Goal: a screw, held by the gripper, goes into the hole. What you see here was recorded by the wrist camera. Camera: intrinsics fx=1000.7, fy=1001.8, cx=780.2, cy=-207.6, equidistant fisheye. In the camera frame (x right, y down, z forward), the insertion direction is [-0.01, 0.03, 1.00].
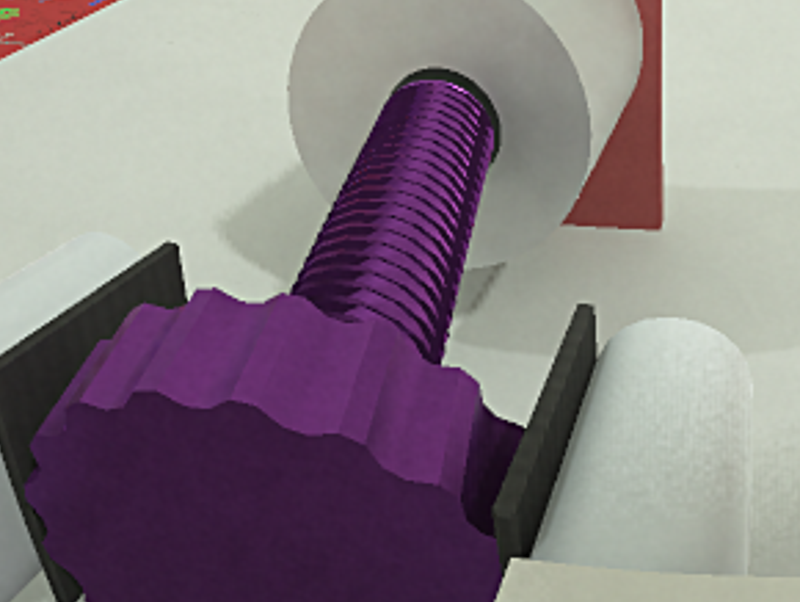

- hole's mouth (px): [442, 127]
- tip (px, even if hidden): [437, 131]
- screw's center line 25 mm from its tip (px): [400, 227]
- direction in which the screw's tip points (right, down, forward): [-0.15, -0.12, 0.98]
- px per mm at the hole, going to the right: 7.0
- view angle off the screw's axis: 28.2°
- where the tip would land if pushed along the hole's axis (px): [441, 127]

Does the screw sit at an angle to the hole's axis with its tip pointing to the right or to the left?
left

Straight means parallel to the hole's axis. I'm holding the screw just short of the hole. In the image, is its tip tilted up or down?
Up
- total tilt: 11.7°
